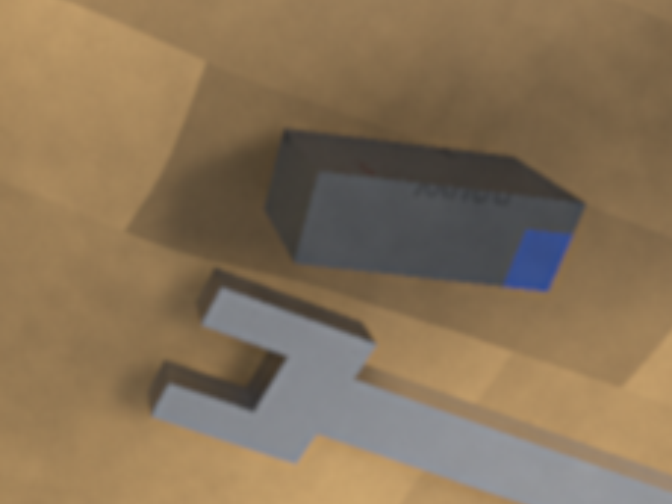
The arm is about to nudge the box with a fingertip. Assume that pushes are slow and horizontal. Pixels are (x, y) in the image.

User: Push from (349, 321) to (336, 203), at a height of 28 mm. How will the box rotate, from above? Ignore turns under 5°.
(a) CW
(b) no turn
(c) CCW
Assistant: a
